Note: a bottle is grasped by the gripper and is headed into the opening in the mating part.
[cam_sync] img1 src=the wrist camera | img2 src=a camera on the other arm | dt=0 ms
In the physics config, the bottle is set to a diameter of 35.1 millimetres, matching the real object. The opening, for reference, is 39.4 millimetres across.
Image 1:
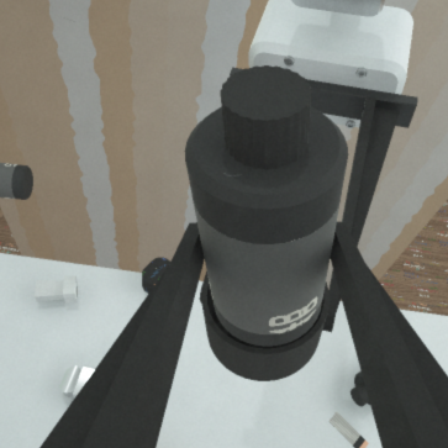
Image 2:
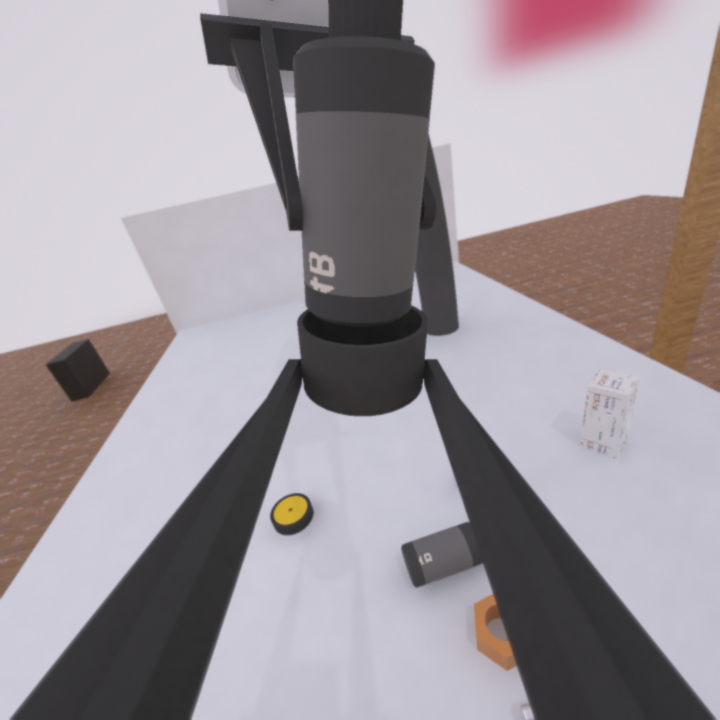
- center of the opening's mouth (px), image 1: [265, 293]
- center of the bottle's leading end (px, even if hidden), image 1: [267, 299]
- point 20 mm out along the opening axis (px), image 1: [267, 260]
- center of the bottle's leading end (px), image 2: [358, 307]
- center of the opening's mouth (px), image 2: [362, 318]
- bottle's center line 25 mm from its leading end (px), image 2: [360, 229]
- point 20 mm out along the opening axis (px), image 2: [361, 257]
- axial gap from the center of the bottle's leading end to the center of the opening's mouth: 0.003 m
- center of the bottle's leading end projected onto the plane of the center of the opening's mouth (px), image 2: [358, 315]
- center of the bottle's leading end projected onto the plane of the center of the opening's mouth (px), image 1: [267, 302]

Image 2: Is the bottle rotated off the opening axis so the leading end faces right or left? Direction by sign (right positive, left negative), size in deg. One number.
-2.2

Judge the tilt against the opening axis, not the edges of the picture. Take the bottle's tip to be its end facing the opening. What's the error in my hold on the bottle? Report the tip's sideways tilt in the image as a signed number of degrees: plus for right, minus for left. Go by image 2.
-2.2°

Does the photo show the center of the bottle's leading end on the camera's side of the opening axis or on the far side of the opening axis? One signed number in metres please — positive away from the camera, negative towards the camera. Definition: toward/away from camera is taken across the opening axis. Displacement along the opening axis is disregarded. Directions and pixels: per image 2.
0.003

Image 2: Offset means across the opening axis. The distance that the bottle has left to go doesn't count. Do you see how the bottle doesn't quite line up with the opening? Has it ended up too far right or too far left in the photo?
It's ended up too far left.

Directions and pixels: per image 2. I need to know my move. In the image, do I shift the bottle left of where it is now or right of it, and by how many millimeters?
Right of it, 1 mm

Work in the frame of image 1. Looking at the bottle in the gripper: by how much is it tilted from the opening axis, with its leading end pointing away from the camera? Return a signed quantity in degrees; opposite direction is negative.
-0.5

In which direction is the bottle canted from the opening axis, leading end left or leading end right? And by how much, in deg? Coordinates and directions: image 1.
2.1° right

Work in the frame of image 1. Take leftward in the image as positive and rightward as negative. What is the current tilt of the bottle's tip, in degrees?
-2.1°
